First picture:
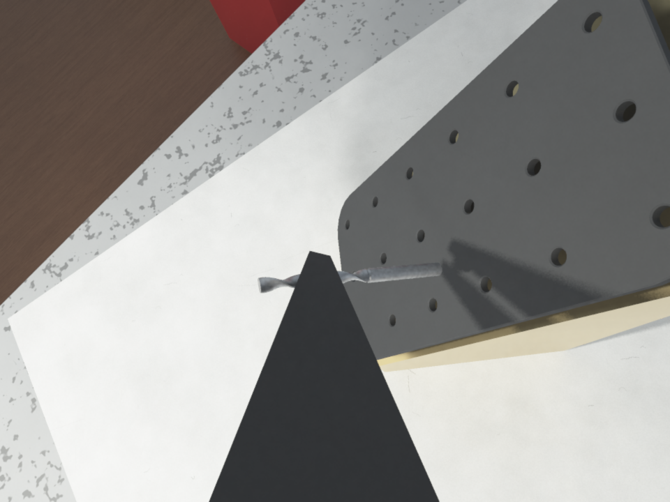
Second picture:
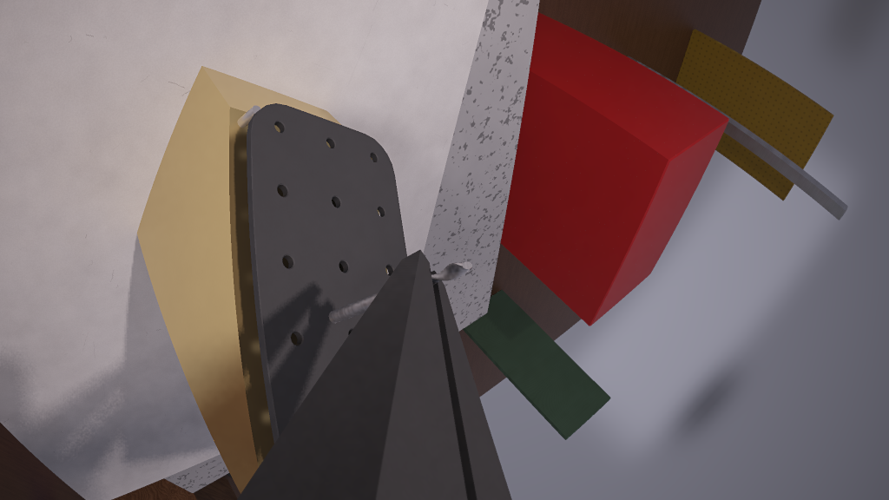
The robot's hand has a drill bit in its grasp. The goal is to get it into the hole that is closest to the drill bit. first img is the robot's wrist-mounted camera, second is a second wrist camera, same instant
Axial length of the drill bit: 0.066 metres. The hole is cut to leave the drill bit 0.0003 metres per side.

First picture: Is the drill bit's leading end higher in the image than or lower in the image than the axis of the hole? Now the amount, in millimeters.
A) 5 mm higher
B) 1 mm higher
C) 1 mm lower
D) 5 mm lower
A
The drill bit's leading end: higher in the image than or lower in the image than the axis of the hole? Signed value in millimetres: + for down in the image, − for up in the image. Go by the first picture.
-5
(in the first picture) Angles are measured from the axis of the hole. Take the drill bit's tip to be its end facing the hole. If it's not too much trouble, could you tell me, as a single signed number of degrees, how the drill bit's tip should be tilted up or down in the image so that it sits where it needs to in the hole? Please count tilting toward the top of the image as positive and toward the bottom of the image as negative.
-6°
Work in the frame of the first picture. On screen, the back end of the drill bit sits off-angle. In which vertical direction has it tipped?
Down
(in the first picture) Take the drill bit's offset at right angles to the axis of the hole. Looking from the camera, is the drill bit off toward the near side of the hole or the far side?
Far side
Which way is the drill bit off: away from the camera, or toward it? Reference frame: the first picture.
away
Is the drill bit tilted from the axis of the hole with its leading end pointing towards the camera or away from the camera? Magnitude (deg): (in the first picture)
towards, 1 deg
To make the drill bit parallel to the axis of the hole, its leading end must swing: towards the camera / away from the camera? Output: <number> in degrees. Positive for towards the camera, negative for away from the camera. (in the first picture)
-1
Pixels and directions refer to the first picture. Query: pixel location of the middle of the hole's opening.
[485, 284]
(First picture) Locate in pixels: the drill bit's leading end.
[438, 269]
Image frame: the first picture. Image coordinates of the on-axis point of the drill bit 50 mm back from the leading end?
[309, 280]
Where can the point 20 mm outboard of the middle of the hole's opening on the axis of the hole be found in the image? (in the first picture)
[440, 283]
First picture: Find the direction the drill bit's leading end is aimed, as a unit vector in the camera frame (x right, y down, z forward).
[0.90, -0.06, 0.44]
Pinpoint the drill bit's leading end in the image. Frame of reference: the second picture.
[333, 317]
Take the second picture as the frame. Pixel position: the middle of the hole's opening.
[297, 338]
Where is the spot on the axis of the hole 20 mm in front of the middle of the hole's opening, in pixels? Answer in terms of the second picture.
[330, 330]
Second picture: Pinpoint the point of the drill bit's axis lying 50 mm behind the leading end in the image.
[427, 281]
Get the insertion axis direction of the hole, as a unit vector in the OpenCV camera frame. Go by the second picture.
[-0.80, 0.26, 0.54]
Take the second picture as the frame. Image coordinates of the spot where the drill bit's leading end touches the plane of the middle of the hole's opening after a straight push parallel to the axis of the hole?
[309, 323]
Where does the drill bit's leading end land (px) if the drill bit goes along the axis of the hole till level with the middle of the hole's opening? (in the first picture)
[470, 270]
